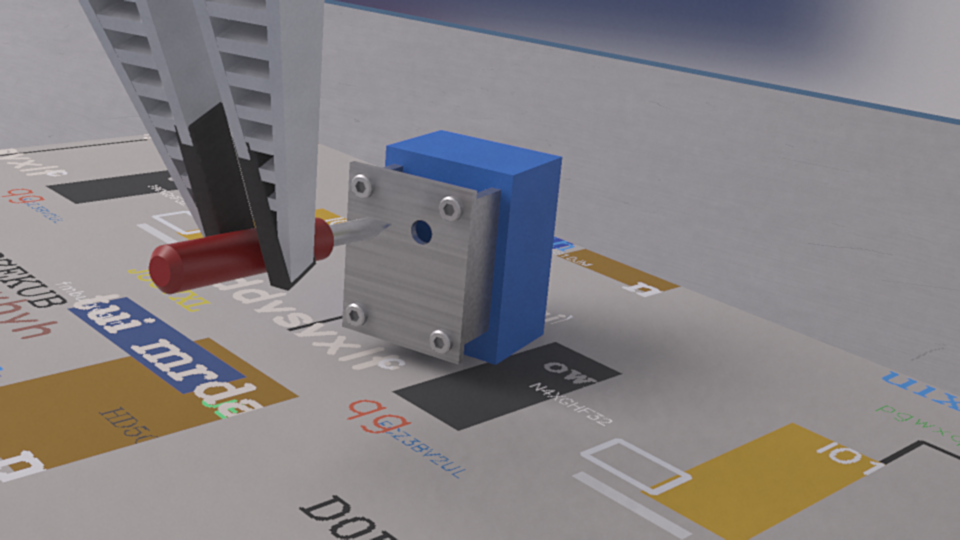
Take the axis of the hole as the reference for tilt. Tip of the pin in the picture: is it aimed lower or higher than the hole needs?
lower
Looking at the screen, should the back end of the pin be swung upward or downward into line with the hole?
downward
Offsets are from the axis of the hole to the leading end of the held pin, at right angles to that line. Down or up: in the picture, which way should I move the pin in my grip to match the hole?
down
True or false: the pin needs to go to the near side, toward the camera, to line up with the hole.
True
